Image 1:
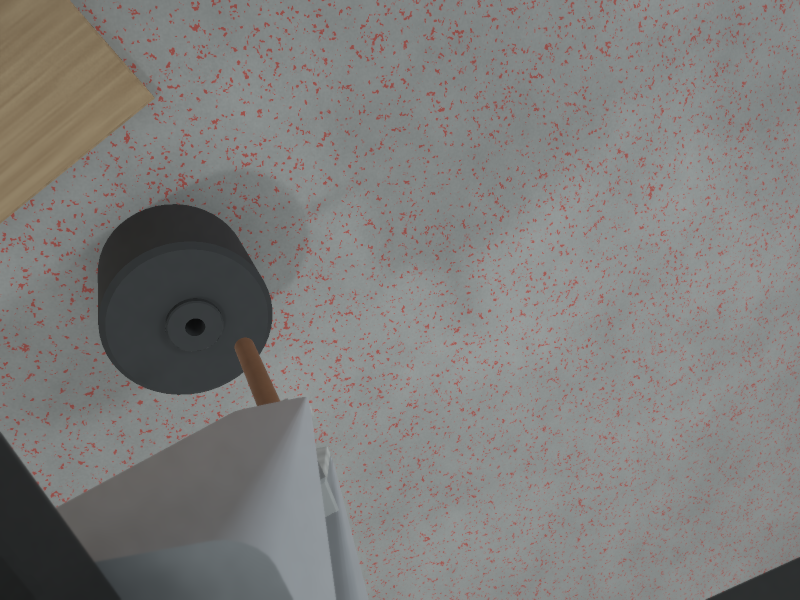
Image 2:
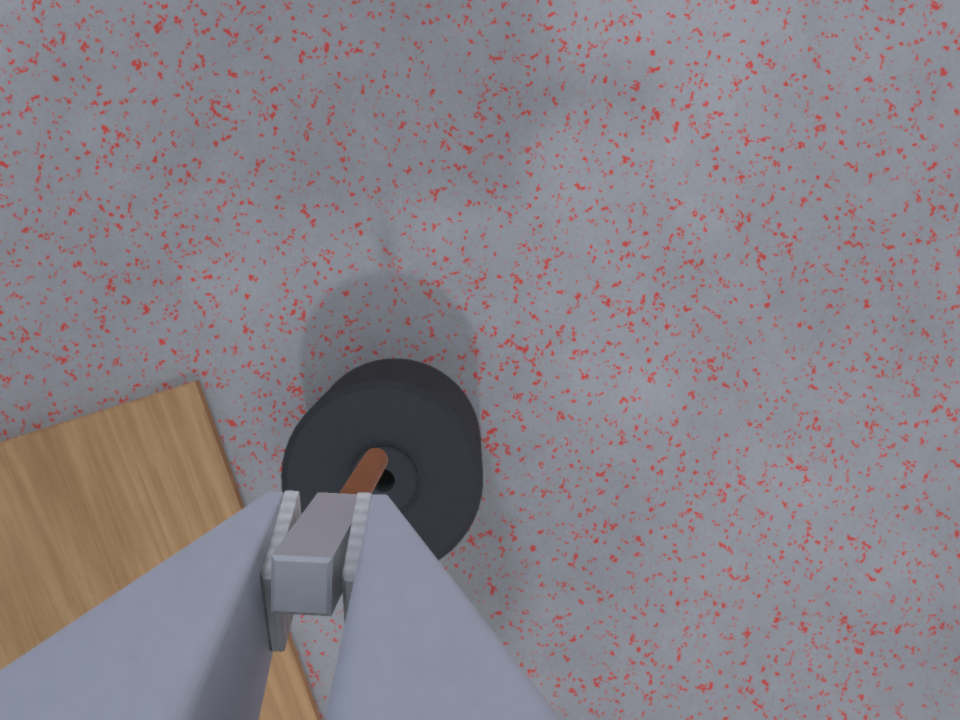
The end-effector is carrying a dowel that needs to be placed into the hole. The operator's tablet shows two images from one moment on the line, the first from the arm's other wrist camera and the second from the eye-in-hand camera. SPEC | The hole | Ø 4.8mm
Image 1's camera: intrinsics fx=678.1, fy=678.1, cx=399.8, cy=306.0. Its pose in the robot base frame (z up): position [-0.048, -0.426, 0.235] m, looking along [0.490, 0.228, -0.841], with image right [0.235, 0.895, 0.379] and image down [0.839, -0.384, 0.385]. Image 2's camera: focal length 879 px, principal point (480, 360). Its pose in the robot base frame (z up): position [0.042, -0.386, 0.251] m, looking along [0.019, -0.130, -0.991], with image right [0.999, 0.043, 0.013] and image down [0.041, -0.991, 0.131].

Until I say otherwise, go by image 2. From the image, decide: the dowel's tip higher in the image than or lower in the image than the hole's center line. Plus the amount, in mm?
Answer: 9.0 mm higher
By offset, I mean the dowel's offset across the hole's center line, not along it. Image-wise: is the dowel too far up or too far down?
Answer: Too far up
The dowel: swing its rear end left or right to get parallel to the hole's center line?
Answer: Right
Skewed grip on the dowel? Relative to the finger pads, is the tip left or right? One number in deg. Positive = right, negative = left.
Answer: 2
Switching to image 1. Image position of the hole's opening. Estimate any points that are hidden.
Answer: (195, 327)
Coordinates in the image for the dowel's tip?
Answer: (244, 346)
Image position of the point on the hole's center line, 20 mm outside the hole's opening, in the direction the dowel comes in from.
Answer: (206, 364)
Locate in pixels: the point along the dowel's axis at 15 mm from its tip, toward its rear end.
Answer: (256, 375)
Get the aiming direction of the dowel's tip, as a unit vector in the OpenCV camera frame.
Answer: [-0.37, -0.35, 0.86]
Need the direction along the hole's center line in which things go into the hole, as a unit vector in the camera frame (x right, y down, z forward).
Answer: [-0.38, -0.38, 0.84]
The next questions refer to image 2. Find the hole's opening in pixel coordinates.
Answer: (383, 480)
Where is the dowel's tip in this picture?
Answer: (375, 459)
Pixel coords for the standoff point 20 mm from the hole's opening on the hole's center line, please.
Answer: (372, 509)
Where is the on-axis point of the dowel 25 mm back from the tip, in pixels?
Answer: (352, 499)
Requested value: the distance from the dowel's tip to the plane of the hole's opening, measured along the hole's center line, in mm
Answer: 18.8
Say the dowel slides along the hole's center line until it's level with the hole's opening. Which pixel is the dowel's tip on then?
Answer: (385, 437)
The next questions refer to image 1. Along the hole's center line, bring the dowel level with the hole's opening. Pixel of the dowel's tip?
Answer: (230, 313)
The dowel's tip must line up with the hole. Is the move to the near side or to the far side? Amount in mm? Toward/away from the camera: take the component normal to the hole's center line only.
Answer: 0.3 mm to the far side
